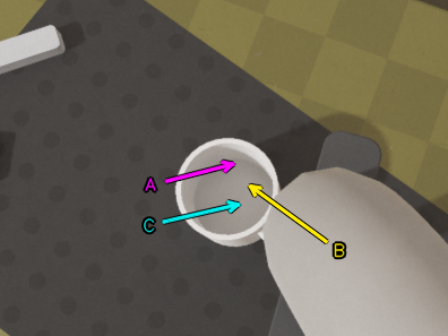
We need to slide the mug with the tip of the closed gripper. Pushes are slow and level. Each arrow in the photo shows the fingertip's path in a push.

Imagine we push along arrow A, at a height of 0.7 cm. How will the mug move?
It slides, and turns clockwise by about 30° (seen from above).
